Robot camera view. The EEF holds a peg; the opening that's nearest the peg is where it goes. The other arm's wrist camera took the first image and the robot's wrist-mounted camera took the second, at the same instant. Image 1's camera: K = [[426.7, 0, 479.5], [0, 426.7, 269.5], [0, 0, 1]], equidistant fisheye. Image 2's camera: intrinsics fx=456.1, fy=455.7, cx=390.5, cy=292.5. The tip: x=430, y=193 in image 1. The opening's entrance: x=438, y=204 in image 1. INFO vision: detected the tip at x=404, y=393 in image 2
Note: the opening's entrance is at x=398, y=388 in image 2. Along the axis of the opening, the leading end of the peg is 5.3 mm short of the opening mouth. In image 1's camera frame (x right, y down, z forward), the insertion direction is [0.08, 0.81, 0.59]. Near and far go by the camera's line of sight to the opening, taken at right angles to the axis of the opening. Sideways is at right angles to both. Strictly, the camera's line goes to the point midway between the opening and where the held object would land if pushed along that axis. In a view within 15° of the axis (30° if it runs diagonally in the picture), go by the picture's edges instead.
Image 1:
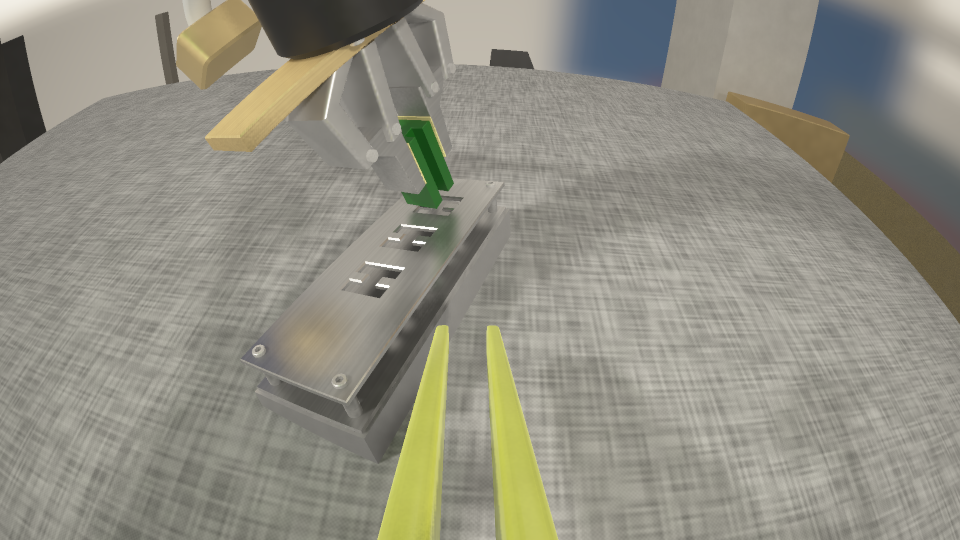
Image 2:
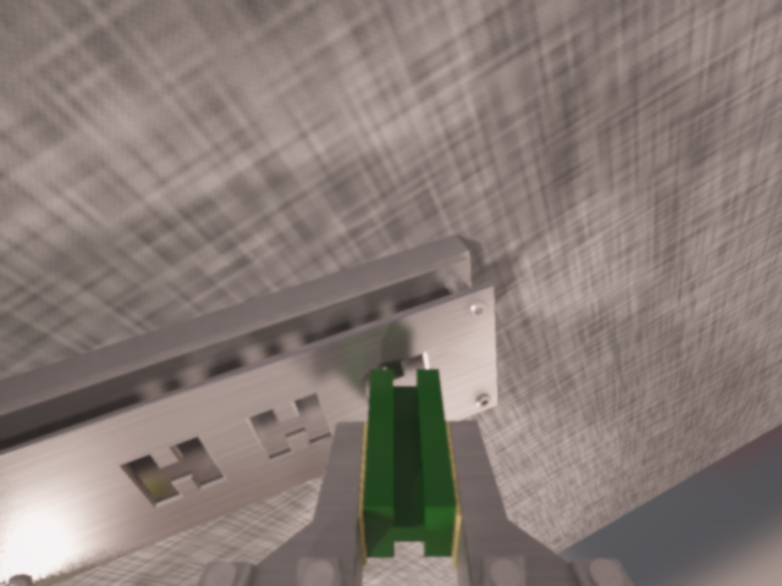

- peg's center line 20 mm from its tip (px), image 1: x=416, y=161
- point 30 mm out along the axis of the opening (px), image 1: x=429, y=144
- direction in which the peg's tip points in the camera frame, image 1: [0.24, 0.58, 0.78]
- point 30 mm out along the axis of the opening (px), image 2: x=446, y=481
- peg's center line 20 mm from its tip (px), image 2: x=406, y=458
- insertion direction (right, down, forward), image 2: [-0.33, -0.51, 0.80]
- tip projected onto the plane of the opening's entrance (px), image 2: x=397, y=379
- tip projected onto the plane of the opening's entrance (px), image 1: x=432, y=203
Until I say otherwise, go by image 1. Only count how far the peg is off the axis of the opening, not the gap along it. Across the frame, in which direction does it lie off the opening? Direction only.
left
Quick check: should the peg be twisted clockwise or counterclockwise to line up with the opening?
counterclockwise
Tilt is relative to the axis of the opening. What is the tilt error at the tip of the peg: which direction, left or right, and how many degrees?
Right, 12°
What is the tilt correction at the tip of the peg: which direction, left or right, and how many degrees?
Left, 12°
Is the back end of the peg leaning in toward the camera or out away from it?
toward
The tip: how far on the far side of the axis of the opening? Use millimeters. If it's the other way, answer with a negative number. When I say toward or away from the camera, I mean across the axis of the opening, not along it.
2
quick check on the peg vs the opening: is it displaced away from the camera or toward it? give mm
away from the camera, 2 mm
